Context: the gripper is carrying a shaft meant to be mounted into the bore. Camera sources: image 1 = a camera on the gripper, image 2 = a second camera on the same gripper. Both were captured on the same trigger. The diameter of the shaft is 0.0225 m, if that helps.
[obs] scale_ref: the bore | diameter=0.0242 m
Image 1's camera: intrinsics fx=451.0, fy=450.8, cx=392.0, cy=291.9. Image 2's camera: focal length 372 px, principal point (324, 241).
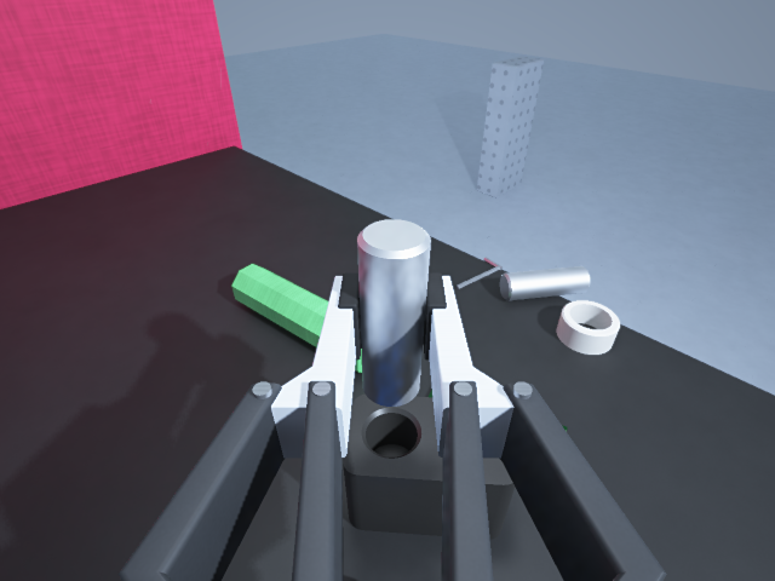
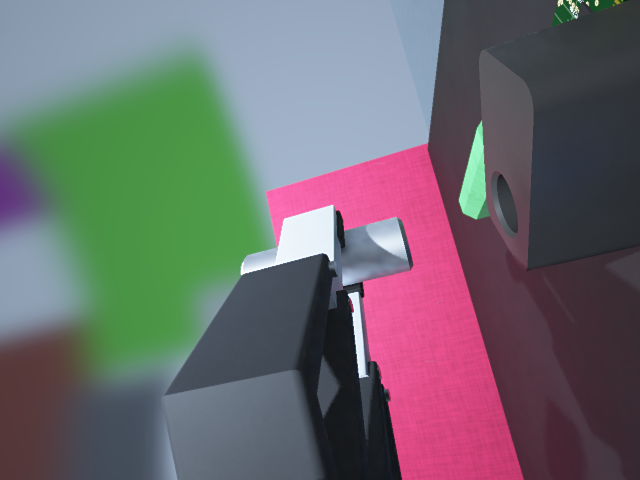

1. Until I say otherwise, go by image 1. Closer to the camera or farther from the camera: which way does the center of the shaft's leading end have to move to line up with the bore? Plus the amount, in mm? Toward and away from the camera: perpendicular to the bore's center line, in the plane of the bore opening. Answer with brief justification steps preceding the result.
Image 1: tip at (391, 386), bore at (391, 431)
Image 2: tip at (407, 242), bore at (503, 204)
Let g be the gap along the axis, d the offset away from image 1's camera, and s the offset to the right in image 1
s ≈ -0.3 mm
In image 1 it looks 16.9 mm out along the axis: 0.58 g + 0.81 d = 16.9
In image 2 it looks 37.1 mm out along the axis: 0.97 g + 0.21 d - 0.16 s = 37.1
Solving: g = 39.9 mm, d = -7.7 mm
So: 7.7 mm farther
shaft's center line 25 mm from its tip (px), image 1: (392, 340)
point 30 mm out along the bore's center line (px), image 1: (391, 388)
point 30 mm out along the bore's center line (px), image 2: (428, 224)
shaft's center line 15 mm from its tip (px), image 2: (371, 251)
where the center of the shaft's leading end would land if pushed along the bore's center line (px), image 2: (511, 216)
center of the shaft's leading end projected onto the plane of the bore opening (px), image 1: (390, 446)
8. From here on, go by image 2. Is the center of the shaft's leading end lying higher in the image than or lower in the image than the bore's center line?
lower
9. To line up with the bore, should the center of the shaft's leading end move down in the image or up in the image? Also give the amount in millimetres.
5.2 mm up
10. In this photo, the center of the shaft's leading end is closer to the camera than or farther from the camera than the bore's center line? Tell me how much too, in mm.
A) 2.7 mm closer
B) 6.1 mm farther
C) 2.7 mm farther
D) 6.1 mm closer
D
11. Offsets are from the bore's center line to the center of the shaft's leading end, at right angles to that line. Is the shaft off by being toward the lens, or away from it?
Toward the lens, 6.1 mm.
